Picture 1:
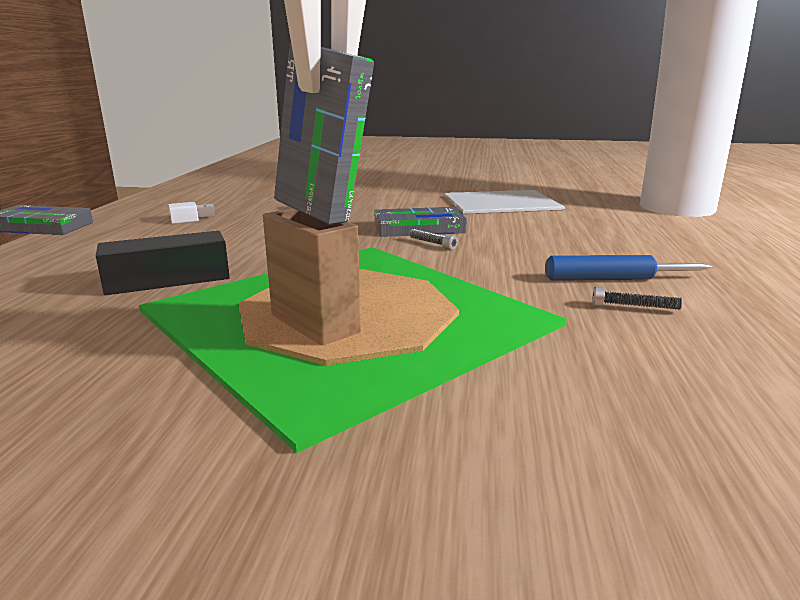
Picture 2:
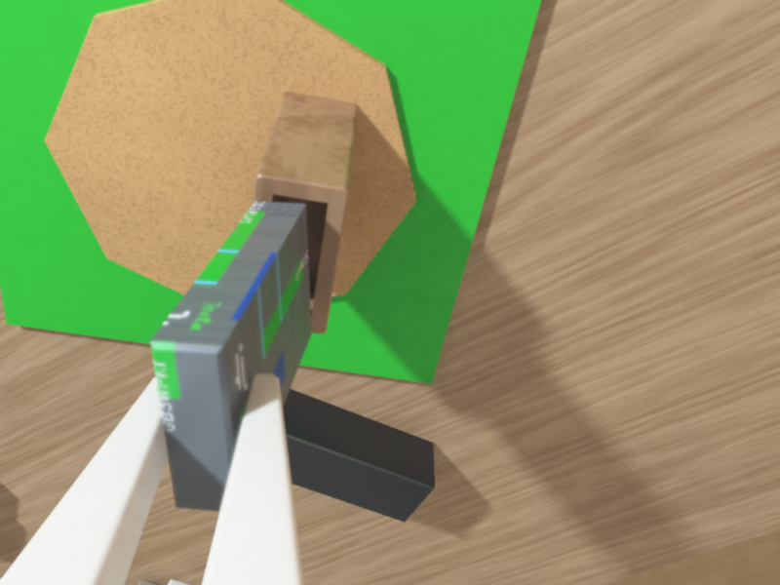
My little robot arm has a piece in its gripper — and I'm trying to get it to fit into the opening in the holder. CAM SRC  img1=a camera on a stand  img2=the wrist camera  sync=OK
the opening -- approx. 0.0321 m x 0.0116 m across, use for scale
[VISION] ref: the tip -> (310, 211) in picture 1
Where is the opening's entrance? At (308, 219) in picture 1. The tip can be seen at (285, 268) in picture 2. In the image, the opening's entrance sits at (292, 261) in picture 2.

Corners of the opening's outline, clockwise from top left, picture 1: (274, 213), (299, 209), (344, 225), (318, 230)
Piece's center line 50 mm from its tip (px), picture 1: (328, 76)
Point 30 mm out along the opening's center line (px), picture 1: (303, 140)
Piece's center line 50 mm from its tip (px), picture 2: (214, 402)
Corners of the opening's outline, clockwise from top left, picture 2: (272, 194), (328, 203), (310, 320), (261, 313)
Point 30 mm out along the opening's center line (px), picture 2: (274, 350)
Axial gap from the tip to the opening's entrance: 3.0 mm
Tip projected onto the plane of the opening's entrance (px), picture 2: (287, 261)
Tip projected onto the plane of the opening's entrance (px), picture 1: (311, 218)

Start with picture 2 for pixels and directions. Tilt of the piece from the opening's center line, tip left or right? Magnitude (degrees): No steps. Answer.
Right, 7°

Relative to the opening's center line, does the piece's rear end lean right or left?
Left

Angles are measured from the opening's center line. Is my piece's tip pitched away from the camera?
Yes.

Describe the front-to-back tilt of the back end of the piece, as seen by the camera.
Leaning toward the camera

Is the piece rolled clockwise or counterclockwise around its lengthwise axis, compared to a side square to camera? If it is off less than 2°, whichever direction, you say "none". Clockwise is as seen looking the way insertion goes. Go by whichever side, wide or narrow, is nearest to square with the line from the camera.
Counterclockwise

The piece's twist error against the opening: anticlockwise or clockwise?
The twist error is anticlockwise.

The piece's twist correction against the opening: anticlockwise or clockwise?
The twist correction is clockwise.

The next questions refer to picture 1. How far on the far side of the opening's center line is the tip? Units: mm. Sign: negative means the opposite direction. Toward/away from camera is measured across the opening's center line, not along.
0.8
